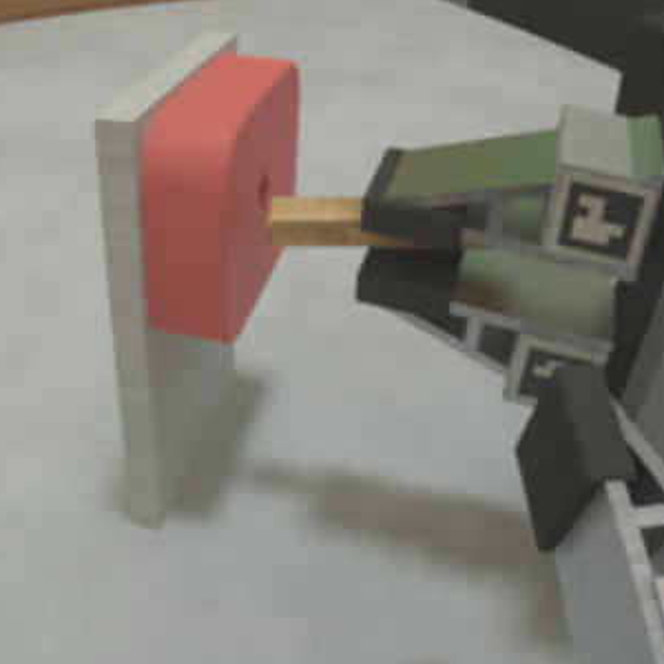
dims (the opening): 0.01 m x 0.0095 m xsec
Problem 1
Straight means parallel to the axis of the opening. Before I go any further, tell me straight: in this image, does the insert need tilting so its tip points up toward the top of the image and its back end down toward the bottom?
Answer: Yes
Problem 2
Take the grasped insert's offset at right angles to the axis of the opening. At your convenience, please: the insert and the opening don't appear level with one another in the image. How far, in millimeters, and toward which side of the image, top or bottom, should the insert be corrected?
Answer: Toward the top, 5.8 mm
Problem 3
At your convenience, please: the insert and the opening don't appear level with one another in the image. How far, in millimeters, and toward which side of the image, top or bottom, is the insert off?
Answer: Toward the bottom, 5.8 mm
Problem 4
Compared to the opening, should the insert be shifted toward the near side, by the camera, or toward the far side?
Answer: Toward the far side, 4.3 mm.
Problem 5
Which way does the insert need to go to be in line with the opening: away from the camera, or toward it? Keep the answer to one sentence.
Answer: It needs to go away from the camera.
